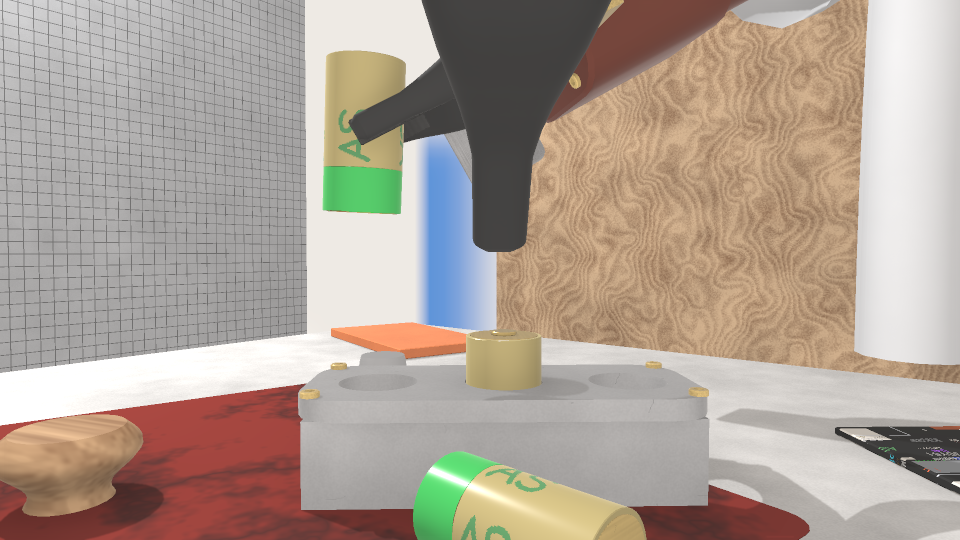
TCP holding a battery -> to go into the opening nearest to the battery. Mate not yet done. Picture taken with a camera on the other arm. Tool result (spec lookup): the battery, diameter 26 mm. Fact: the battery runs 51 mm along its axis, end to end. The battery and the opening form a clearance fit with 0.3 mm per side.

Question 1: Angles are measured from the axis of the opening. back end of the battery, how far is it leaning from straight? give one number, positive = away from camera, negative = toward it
-3.8°
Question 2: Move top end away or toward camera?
away
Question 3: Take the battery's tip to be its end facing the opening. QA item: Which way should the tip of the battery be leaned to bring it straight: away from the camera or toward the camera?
The tip should be leaned 3.8° toward the camera.
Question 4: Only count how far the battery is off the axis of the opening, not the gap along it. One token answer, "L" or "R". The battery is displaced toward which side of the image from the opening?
L
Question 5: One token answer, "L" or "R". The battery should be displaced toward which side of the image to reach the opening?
R
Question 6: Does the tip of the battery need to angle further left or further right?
Further right
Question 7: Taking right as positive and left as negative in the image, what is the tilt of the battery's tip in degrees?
-1.9°
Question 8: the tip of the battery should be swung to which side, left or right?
right
